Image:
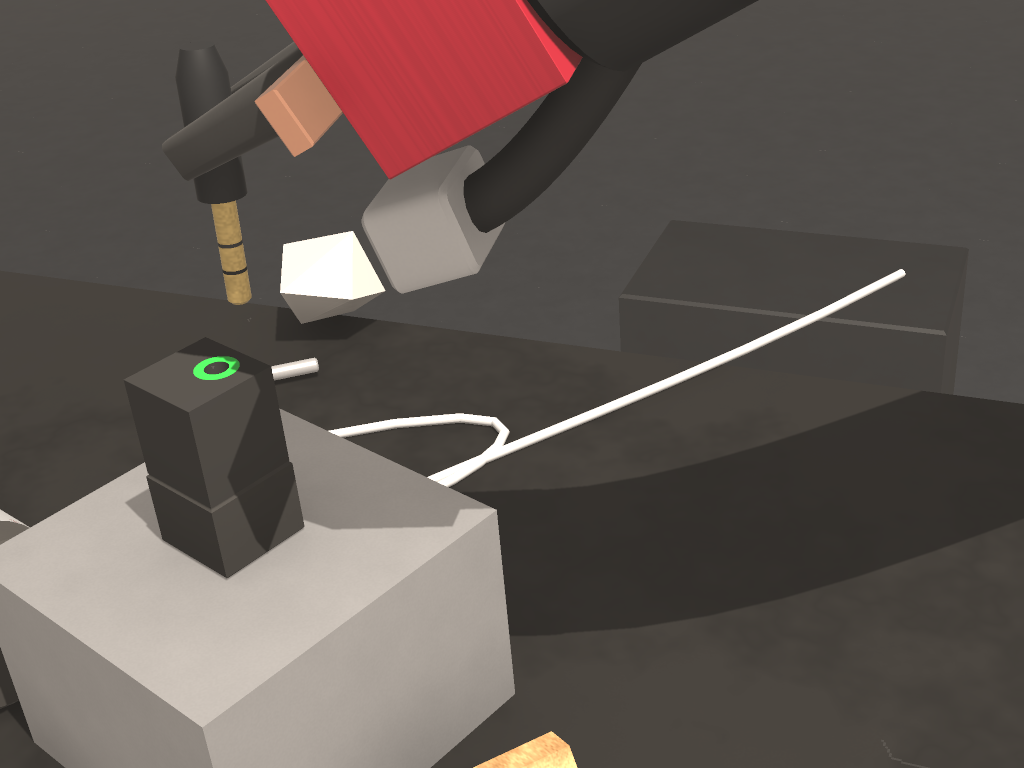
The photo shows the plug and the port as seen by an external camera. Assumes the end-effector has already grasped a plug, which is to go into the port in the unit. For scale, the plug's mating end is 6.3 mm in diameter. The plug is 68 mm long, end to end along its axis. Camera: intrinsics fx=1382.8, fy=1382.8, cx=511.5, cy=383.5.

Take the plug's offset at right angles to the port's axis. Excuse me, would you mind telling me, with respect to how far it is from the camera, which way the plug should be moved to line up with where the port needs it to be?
Farther from the camera

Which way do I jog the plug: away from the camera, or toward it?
away

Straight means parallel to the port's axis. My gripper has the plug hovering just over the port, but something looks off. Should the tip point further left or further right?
Further right.

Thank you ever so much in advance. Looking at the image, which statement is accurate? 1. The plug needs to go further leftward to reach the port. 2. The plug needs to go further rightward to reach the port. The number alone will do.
1

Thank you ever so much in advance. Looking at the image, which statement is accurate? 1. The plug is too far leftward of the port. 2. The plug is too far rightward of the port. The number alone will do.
2

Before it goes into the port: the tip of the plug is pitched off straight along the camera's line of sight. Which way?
Toward the lens
